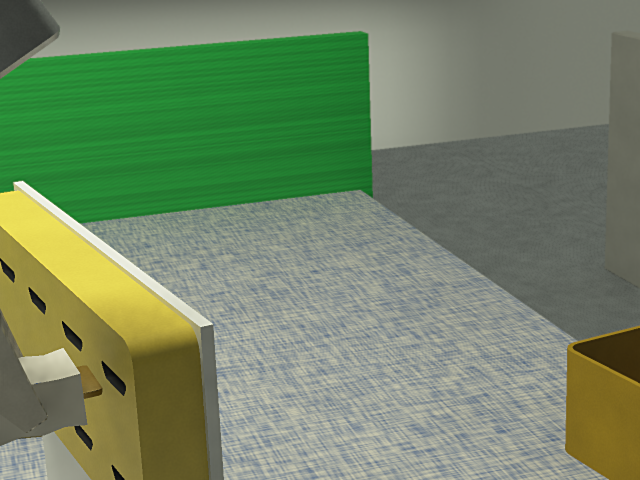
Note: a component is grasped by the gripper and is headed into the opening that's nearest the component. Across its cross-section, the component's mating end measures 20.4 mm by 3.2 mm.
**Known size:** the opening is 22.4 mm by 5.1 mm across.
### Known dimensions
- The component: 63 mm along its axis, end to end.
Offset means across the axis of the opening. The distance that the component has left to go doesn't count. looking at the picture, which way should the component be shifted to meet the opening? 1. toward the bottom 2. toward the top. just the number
1
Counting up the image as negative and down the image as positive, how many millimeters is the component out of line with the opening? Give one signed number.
-0.8 mm
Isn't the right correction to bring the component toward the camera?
Yes
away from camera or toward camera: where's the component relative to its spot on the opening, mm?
away from camera, 1.8 mm
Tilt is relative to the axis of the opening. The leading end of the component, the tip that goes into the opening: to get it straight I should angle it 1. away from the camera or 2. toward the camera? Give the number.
1
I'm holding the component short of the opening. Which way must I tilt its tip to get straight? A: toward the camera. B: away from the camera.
B
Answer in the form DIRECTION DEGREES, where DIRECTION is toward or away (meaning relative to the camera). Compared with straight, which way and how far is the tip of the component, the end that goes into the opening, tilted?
toward 5
